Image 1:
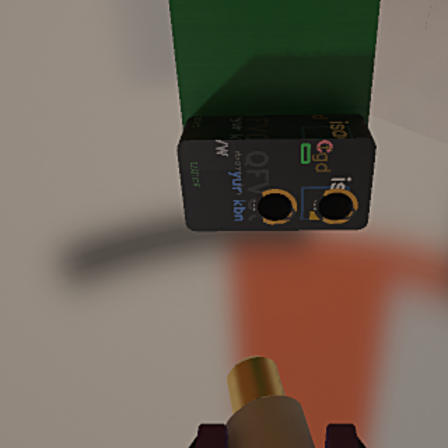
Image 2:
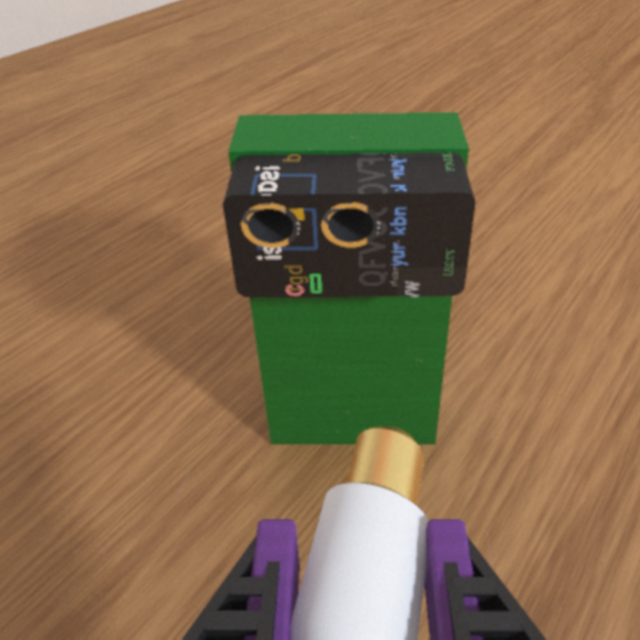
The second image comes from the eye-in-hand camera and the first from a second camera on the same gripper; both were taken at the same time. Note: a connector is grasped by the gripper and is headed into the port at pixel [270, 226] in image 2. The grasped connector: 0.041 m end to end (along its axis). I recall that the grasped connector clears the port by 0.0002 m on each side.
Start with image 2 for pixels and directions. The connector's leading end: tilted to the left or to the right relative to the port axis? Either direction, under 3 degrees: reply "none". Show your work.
Leading end at [392, 440]
30 mm back along its center line: [354, 625]
If it were straight, that would be at [405, 634]
The difference has a component of 49.9 px to the left
At about 6.44 px/mm, that's 49.9 / 6.44 = 7.7 mm
Its back end leans asin(7.7 / 30) = 15° that way, so its leading end points to the right
=> Right
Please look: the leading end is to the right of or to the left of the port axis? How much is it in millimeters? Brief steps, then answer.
Leading end at [392, 440], port at [270, 226]
Gap along the axis ≈ 65.1 mm
Pushed straight in, it lands at [376, 220]
Its miss has a component of 105.8 px to the right
Scale that way ≈ 3.38 px/mm
Offset = 105.8 / 3.38 = 31.3 mm
=> Right, 31.3 mm
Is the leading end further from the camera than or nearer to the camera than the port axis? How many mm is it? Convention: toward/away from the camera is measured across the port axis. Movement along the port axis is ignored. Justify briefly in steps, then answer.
Image 2: leading end at [392, 440], port at [270, 226]
Image 1: leading end at [250, 367], port at [335, 206]
Let g be the gap along the axis, d the offset away from image 2's camera, and s the offset to the right in image 2
s ≈ 31.3 mm
In image 2 it looks 37.9 mm out along the axis: 0.67 g + 0.73 d - 0.1 s = 37.9
In image 1 it looks 36.3 mm out along the axis: 0.62 g - 0.75 d - 0.24 s = 36.3
Solving: g = 65.7 mm, d = -4.1 mm
=> Nearer, 4.1 mm
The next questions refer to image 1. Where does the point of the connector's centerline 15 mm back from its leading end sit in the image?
[264, 427]
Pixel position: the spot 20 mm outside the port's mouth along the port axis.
[343, 242]
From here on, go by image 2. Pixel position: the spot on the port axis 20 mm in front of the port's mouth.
[262, 276]
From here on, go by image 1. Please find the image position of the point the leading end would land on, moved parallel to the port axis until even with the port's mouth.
[255, 211]
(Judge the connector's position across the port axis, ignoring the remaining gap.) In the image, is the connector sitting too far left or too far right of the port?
Left
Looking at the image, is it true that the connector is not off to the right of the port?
Yes
